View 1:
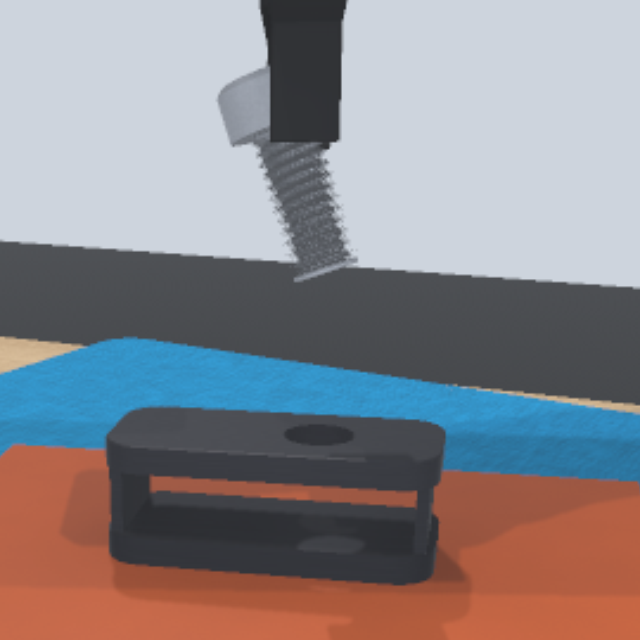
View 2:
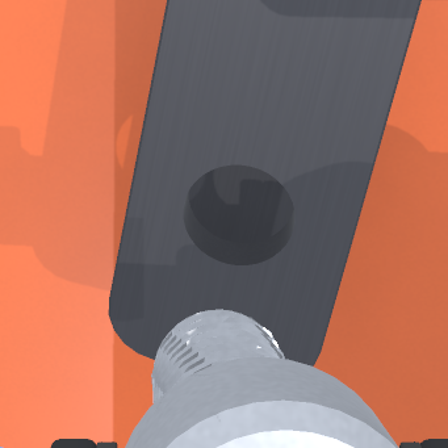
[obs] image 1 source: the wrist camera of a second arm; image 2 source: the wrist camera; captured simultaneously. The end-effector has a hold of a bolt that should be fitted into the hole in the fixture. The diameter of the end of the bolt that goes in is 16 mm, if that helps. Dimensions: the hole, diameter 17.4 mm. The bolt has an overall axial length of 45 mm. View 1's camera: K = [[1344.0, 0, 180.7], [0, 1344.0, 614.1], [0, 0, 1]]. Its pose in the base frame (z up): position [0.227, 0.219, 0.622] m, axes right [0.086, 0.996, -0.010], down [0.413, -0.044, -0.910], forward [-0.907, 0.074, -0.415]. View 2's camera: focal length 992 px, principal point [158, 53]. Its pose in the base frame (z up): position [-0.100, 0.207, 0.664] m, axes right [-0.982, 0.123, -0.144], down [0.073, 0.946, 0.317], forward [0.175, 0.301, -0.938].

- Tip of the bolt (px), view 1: [326, 272]
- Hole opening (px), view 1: [319, 434]
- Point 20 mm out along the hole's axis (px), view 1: [321, 352]
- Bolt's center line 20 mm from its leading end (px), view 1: [300, 186]
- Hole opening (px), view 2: [238, 216]
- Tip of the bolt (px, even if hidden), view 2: [217, 373]
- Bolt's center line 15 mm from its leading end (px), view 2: [232, 420]
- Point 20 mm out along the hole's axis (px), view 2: [228, 285]
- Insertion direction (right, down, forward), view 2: [0.14, -0.32, 0.94]
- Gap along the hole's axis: 38.7 mm
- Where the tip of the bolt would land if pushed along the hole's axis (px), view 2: [239, 218]
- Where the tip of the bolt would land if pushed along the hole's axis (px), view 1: [320, 434]
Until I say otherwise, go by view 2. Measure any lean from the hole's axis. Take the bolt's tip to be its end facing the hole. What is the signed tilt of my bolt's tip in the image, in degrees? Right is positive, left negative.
-9°
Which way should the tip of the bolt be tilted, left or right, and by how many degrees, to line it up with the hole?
Right, 9 degrees
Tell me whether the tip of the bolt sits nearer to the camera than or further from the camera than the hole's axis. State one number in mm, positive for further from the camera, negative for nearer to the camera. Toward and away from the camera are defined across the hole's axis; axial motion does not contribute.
0.5
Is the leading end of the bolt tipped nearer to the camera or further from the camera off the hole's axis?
Further
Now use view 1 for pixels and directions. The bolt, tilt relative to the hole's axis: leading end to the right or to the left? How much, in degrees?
Right, 19°
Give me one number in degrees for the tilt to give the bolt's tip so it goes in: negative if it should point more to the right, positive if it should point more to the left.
+19°
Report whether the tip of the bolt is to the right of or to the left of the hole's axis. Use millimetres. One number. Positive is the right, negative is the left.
0.5
